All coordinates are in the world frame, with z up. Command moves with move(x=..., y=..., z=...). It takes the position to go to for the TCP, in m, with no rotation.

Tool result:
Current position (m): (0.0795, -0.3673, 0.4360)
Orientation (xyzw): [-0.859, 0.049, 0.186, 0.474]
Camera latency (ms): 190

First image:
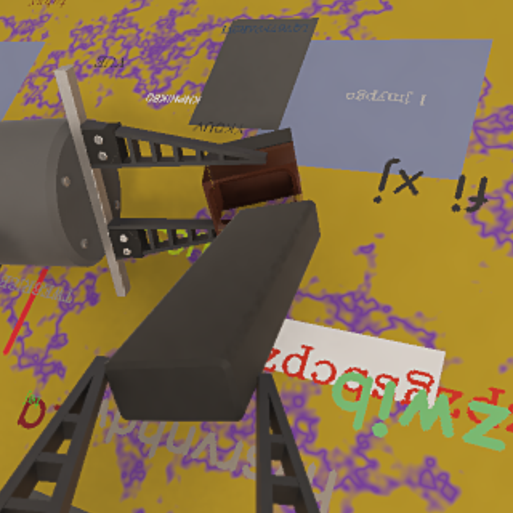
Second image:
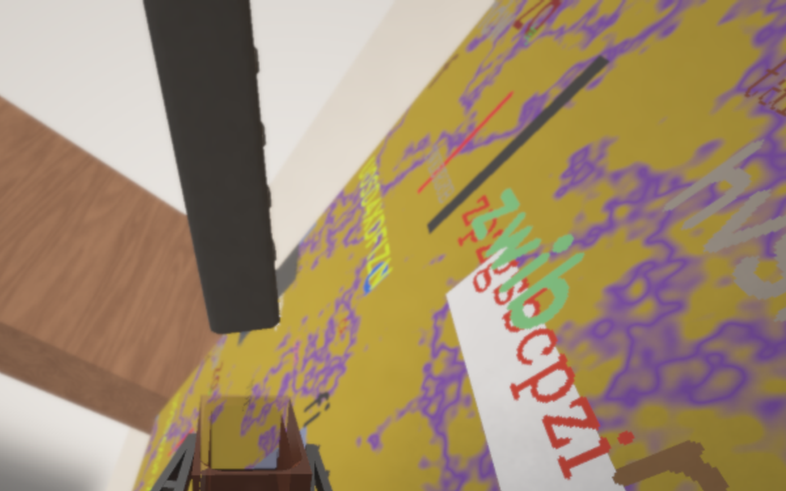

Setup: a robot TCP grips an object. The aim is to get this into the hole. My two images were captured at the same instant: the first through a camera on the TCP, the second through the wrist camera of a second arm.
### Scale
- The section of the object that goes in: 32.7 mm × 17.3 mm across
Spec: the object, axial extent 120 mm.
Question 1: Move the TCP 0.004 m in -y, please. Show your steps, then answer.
Now at (0.0795, -0.3673, 0.4360)
Move by (0.0000, -0.0040, 0.0000)
x: 0.0795 + 0.0000 = 0.0795
y: -0.3673 - 0.0040 = -0.3713
z: 0.4360 + 0.0000 = 0.4360
=> move(x=0.0795, y=-0.3713, z=0.4360)
